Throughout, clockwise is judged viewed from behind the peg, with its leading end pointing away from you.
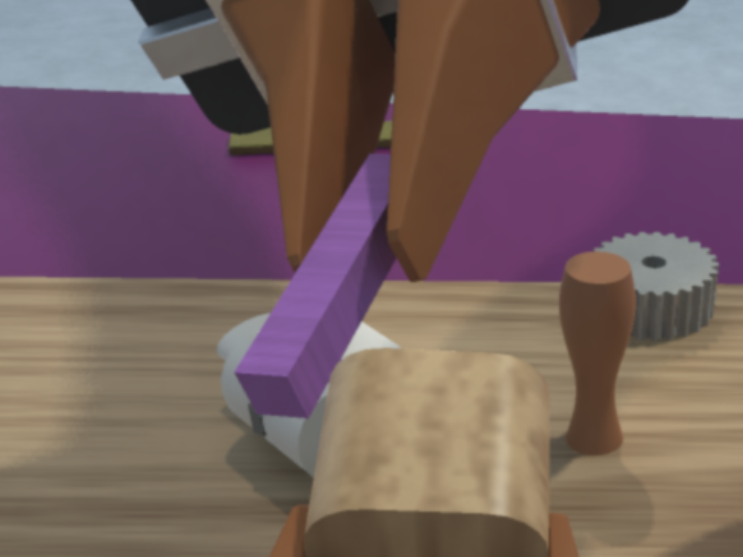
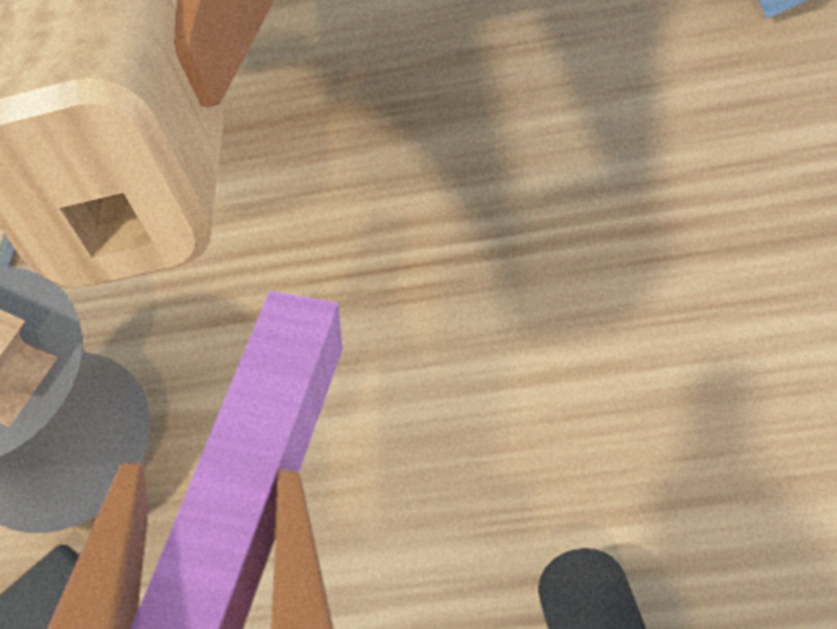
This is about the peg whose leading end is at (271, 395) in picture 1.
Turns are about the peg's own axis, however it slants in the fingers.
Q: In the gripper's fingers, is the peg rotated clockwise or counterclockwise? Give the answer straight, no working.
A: Counterclockwise
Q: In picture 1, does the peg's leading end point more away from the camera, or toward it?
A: Toward
